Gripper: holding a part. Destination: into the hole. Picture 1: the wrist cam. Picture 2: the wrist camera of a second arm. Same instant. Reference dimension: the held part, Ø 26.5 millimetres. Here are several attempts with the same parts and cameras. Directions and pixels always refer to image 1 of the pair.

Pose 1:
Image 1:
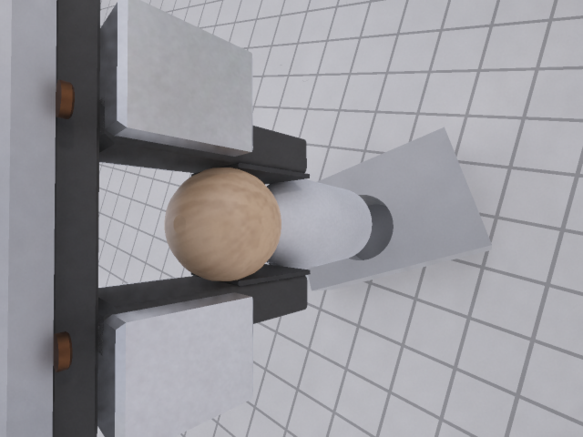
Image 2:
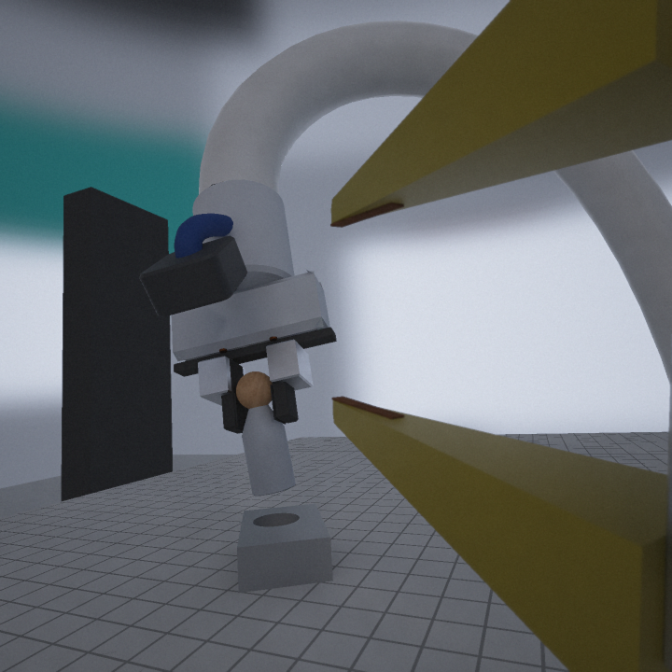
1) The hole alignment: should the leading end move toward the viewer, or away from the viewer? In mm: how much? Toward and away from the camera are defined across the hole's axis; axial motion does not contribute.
toward, 2.0 mm
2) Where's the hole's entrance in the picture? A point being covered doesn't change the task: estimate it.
[359, 227]
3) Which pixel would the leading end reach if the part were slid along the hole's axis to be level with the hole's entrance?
[353, 229]

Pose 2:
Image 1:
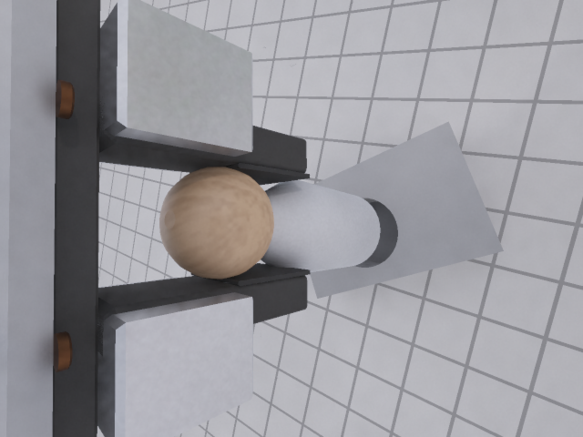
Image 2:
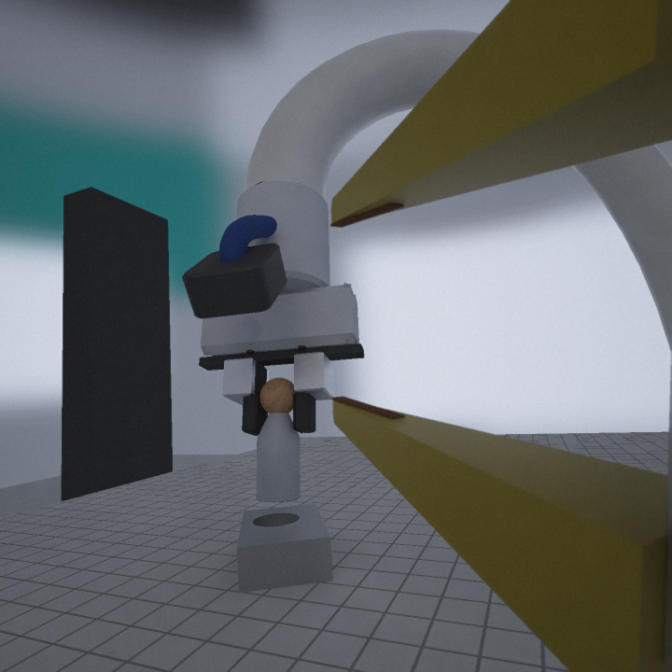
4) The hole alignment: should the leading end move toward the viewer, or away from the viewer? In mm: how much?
toward, 2.2 mm
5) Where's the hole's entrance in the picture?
[362, 232]
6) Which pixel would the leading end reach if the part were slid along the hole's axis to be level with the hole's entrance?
[356, 230]

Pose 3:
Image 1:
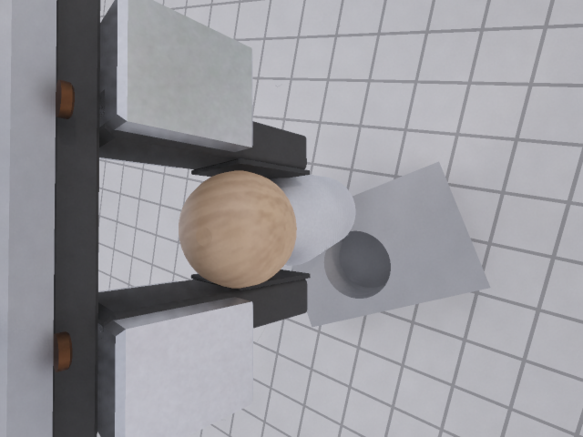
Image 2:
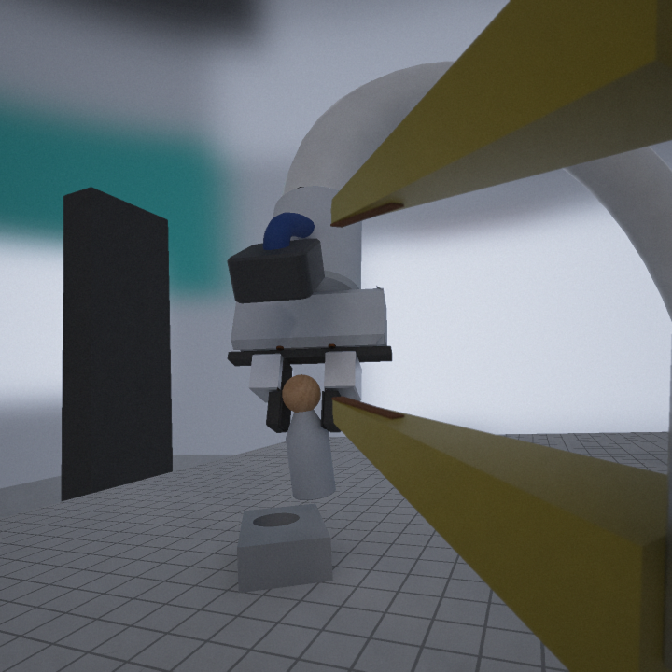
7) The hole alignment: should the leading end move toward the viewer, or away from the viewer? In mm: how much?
toward, 3.6 mm
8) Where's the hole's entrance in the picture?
[355, 264]
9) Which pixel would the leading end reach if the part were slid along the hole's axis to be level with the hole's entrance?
[332, 211]

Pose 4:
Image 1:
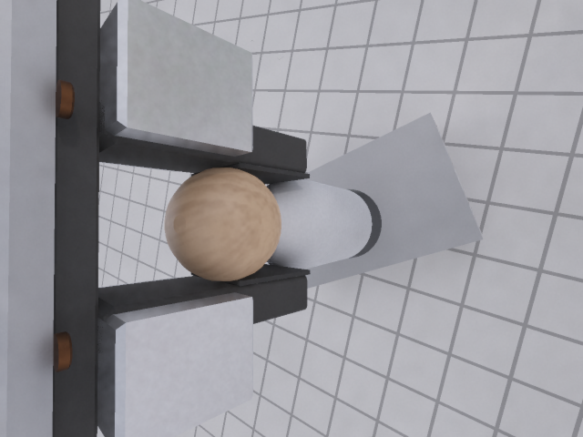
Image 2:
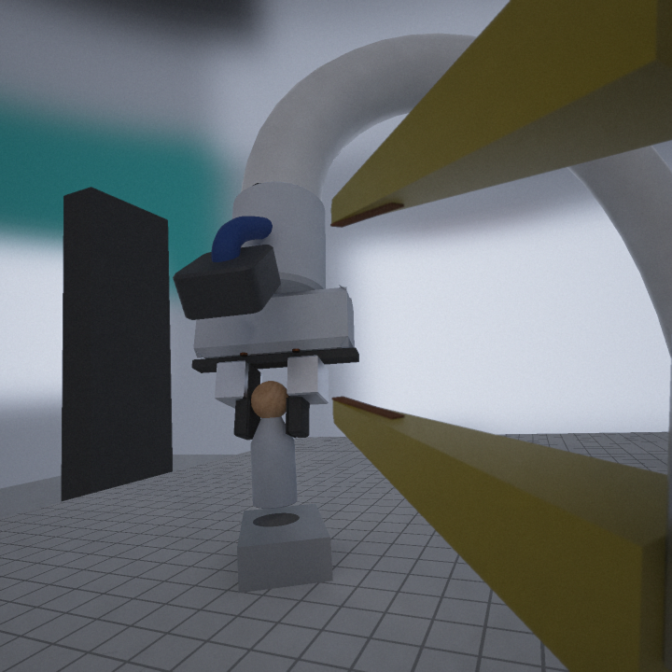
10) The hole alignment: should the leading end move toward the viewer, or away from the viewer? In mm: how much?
toward, 0.1 mm
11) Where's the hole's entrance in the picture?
[347, 223]
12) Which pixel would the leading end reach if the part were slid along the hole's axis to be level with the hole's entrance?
[346, 223]
